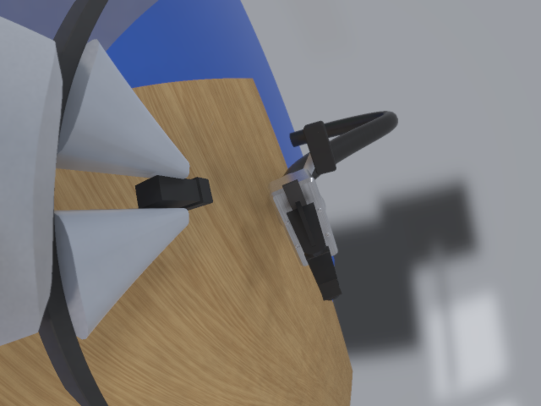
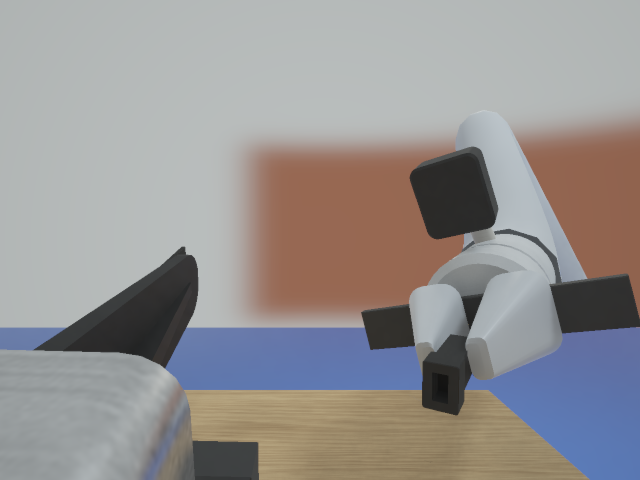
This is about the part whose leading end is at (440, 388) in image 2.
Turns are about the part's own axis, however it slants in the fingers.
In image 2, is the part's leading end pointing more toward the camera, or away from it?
toward

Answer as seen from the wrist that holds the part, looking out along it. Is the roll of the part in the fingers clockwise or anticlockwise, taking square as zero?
anticlockwise

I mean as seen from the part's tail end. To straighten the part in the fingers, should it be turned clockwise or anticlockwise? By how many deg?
15° clockwise

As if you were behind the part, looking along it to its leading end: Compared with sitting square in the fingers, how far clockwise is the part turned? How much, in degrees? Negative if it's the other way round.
-15
